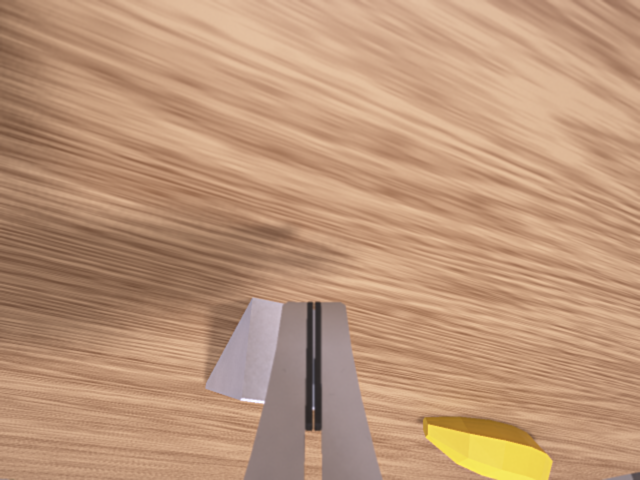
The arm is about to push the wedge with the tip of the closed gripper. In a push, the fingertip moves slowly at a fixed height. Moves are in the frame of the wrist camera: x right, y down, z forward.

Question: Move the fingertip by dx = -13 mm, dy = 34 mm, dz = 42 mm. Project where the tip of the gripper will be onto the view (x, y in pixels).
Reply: (277, 384)

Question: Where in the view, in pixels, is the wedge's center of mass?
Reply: (267, 369)

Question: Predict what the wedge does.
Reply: It slides along with almost no turn.

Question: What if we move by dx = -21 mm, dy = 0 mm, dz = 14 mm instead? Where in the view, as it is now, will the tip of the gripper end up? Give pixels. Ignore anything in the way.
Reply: (240, 298)

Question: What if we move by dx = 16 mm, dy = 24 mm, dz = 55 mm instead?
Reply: (358, 347)
